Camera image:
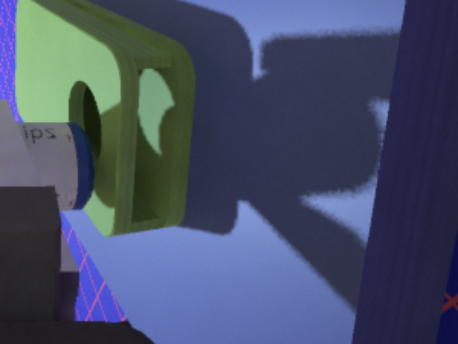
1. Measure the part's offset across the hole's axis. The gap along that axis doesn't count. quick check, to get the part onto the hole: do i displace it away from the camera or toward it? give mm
away from the camera, 3 mm
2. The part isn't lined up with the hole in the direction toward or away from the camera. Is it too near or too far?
Too near
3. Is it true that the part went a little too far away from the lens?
No
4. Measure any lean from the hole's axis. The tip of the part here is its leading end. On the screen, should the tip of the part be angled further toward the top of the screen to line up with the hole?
Yes
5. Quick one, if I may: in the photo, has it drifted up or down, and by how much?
Down, 11 mm
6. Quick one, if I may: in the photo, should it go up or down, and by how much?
Up, 11 mm
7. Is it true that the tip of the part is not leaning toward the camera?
No
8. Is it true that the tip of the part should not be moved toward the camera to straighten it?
Yes
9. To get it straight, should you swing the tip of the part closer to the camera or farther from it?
farther
